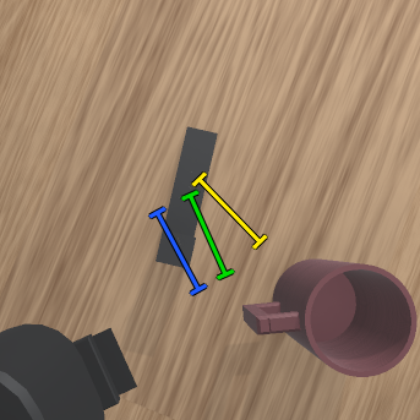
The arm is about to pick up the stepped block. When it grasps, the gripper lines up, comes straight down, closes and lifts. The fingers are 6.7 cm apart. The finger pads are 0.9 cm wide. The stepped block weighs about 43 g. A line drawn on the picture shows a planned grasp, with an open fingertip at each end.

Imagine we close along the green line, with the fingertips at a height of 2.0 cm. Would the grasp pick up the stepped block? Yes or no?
No
